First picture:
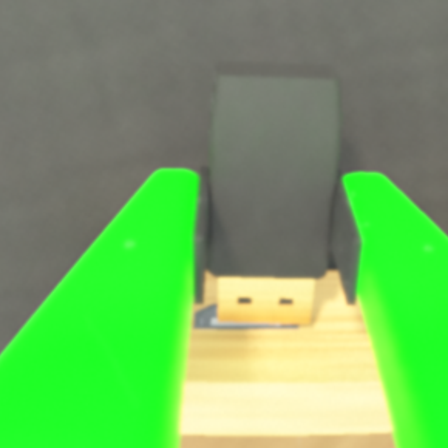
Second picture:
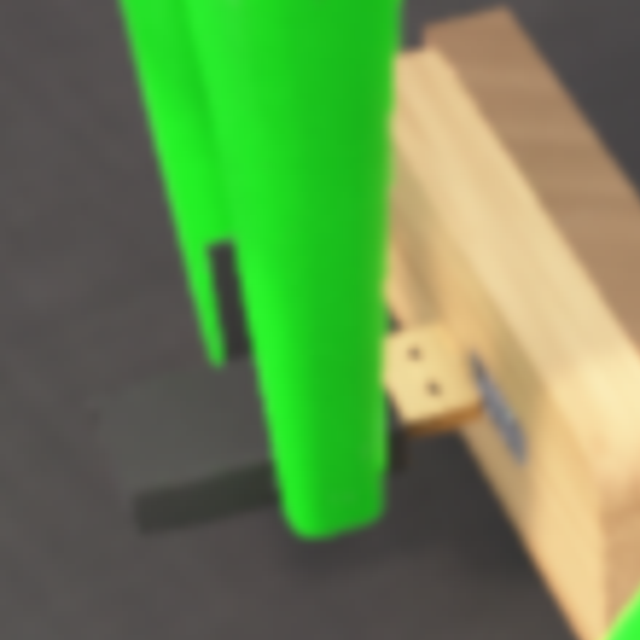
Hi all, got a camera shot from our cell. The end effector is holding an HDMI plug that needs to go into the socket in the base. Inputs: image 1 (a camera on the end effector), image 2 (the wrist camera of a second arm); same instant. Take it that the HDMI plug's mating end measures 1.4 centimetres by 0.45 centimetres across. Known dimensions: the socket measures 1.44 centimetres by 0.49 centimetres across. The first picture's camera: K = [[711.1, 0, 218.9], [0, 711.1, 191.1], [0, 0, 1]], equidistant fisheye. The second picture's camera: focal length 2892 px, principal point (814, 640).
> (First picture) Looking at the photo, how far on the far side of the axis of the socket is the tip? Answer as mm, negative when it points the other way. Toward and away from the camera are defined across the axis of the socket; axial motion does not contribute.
-4
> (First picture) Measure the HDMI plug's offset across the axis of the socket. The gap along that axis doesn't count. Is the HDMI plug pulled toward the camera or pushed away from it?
pulled
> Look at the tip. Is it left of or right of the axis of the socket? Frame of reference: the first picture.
Right
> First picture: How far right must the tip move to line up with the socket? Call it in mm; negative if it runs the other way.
-3
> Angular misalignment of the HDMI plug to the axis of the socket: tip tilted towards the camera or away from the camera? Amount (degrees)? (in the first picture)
Away, 0.6°
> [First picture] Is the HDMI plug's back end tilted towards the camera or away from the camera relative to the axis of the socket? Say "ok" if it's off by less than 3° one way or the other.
ok
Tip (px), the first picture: (263, 315)
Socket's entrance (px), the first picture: (245, 316)
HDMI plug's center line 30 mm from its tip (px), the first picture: (274, 133)
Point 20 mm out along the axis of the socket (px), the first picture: (249, 206)
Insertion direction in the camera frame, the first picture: [-0.01, 0.91, 0.42]
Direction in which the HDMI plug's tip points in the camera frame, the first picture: [-0.02, 0.90, 0.43]
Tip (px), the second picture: (462, 377)
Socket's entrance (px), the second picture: (499, 411)
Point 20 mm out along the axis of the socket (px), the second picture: (326, 460)
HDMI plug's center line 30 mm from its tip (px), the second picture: (196, 446)
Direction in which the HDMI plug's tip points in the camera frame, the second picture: [0.91, -0.28, 0.31]
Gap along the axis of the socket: 3 mm
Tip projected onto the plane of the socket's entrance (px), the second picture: (489, 369)
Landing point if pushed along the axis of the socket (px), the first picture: (262, 332)
